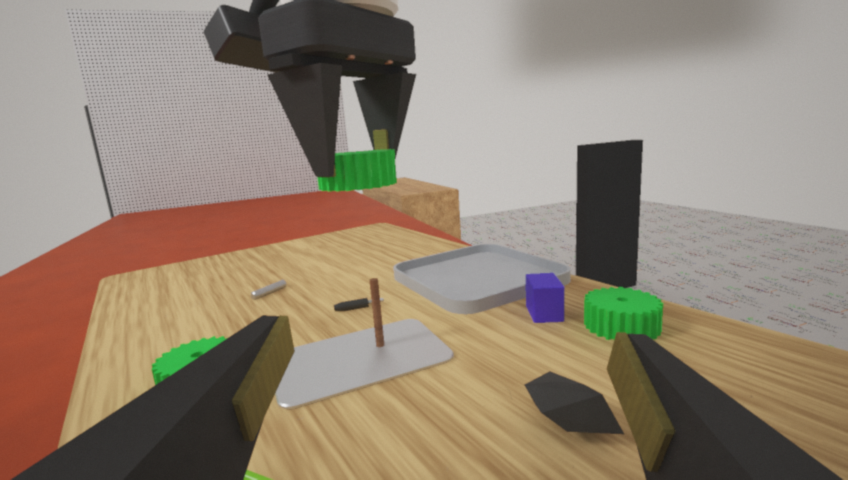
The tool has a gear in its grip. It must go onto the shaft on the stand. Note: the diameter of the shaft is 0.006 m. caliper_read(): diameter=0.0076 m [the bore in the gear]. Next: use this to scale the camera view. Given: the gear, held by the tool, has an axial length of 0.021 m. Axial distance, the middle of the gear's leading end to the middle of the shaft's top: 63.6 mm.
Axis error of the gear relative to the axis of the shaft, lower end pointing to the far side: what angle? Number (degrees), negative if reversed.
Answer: 0
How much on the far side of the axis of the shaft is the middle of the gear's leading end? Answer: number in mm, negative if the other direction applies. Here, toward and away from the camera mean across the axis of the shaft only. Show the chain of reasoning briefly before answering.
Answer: Lower end at (358, 185), shaft at (373, 279)
Gap along the axis ≈ 63.6 mm
Pushed straight on, it lands at (368, 279)
Its miss has a component of 0.4 px to the far side
Scale that way ≈ 0.48 px/mm
Offset = 0.4 / 0.48 = 0.8 mm
=> 0.8
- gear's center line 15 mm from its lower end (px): (355, 162)
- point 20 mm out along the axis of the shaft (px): (370, 250)
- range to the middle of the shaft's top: 29.4 cm
